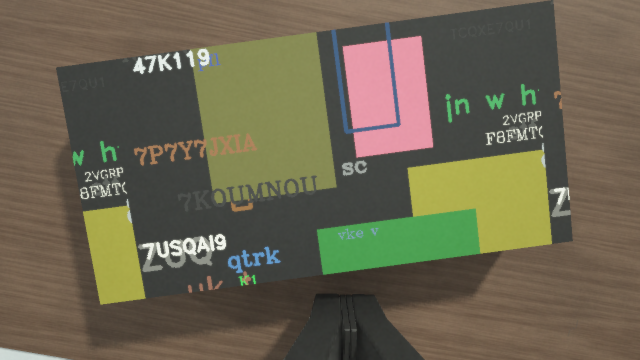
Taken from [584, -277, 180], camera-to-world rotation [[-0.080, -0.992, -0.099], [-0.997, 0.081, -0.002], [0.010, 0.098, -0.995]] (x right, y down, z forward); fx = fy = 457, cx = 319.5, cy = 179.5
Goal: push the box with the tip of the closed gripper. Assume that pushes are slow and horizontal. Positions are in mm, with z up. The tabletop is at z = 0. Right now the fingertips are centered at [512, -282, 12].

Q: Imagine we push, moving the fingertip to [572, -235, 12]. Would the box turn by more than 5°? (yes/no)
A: yes
